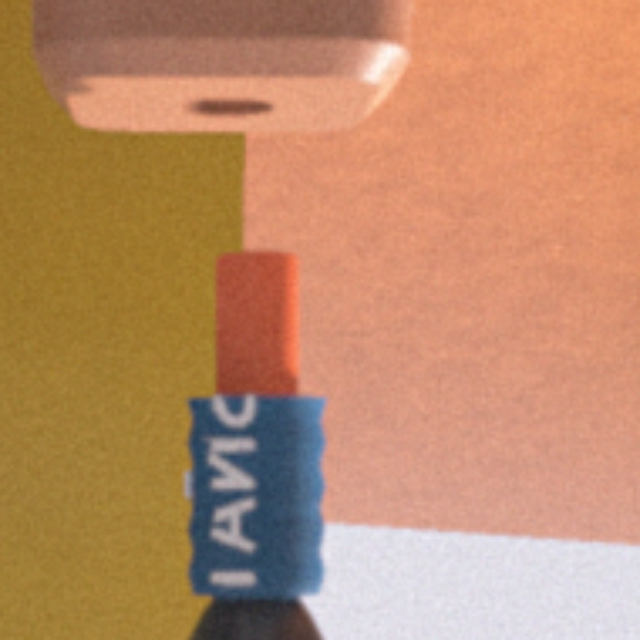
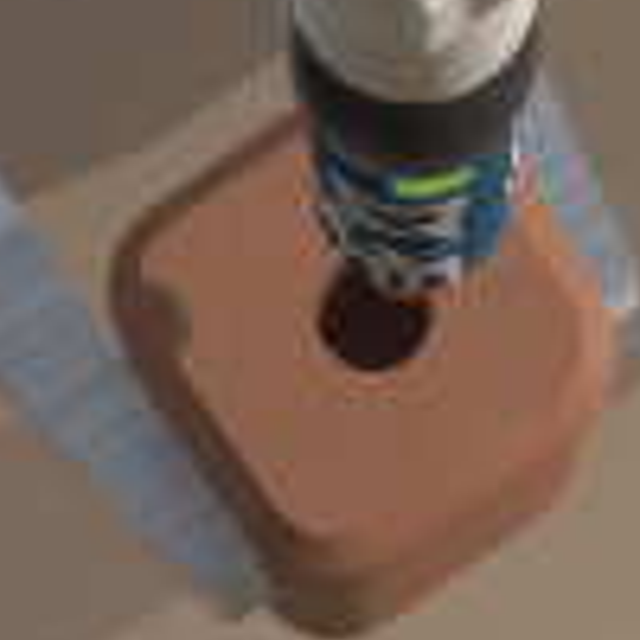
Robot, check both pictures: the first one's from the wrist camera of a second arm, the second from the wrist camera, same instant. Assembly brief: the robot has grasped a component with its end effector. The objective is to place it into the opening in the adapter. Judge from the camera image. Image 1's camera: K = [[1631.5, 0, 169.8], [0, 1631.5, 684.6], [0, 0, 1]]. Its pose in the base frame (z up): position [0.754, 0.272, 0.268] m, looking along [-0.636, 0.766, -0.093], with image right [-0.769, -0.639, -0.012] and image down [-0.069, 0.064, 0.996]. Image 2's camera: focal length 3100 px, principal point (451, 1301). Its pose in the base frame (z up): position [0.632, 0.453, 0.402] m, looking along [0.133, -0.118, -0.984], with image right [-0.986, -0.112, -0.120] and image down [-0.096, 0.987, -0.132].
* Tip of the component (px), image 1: (257, 256)
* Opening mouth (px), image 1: (226, 107)
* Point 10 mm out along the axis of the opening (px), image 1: (225, 237)
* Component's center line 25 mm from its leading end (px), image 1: (256, 565)
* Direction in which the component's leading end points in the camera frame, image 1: [0.00, -0.99, -0.13]
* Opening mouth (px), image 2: (373, 312)
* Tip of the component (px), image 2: (411, 248)
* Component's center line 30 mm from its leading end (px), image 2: (412, 78)
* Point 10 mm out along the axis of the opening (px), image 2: (374, 275)
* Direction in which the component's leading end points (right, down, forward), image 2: [-0.01, -0.04, 1.00]
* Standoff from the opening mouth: 1.15 cm
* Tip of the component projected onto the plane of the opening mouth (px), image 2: (408, 293)
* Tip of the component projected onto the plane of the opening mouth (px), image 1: (259, 108)
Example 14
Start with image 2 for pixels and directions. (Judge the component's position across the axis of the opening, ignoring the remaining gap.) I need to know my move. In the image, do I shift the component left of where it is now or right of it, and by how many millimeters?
Left of it, 2.3 mm
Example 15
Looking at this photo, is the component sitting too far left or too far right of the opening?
It's sitting too far right.
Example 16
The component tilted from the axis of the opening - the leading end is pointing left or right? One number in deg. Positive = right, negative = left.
1
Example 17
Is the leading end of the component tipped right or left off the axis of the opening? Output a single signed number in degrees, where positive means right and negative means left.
1
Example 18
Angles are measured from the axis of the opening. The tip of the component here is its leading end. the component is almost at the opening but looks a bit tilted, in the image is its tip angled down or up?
its tip is angled down.
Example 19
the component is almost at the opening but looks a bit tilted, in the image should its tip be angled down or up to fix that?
its tip should be angled up.
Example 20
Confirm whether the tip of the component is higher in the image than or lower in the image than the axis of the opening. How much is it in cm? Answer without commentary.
Higher, 0.12 cm
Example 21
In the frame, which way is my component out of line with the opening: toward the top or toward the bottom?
top
